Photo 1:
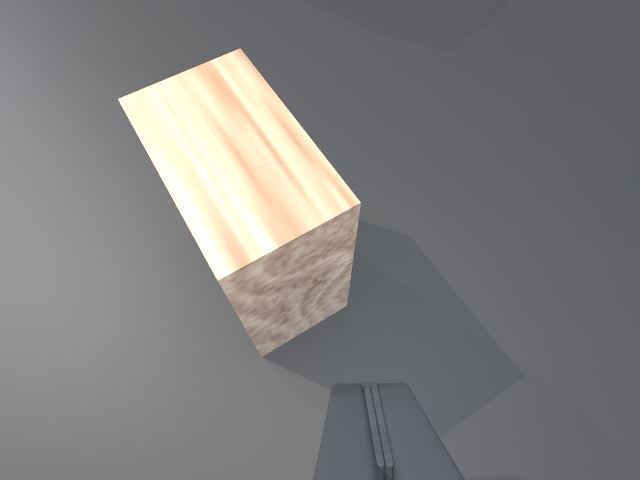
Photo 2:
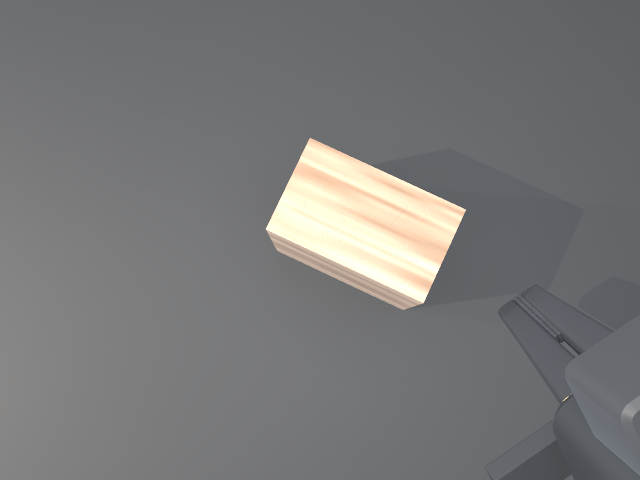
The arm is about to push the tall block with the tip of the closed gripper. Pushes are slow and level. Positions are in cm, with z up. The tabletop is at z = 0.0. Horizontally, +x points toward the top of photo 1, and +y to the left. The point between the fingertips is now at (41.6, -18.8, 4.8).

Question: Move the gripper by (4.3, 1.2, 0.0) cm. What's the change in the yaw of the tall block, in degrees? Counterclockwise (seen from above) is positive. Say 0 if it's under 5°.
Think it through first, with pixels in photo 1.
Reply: The push goes from (369, 391) to (314, 222).
In photo 1, it goes mostly up.
The center of mass is at (252, 220). Projected to the push's height, it's at (245, 195).
The push's line passes right of the center of mass.
Pushing up, right of the center of mass, turns it counterclockwise.
Answer: 10

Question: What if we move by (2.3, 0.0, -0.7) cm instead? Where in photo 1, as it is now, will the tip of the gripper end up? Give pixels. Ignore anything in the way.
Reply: (362, 301)

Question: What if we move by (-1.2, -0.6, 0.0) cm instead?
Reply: (402, 454)

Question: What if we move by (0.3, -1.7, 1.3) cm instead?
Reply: (462, 364)

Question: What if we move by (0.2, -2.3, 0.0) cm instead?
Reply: (474, 380)
